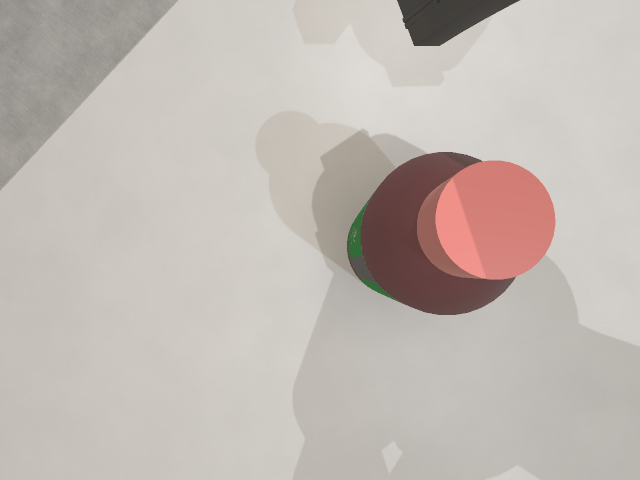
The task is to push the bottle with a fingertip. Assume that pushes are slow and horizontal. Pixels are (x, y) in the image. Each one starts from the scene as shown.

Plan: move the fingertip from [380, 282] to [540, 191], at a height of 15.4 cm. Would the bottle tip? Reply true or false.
true

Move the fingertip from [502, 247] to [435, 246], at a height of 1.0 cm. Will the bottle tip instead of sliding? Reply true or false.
false

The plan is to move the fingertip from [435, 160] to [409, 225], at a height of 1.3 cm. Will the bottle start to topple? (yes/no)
no
